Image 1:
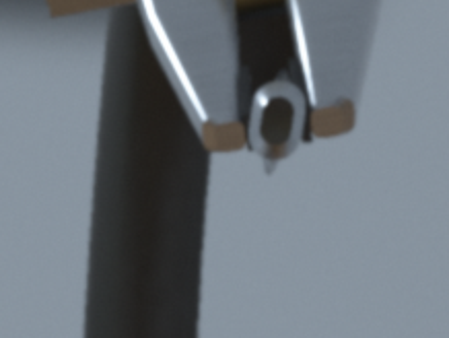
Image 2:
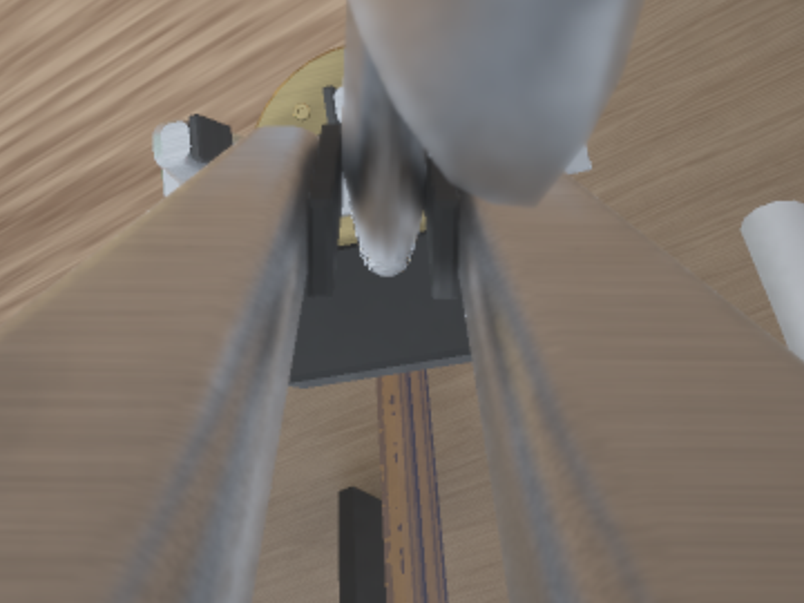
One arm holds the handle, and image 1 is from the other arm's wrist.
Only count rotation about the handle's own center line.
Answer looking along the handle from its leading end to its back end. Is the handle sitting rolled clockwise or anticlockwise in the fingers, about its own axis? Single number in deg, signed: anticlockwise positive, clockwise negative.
-16.1

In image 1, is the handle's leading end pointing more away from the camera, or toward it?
toward
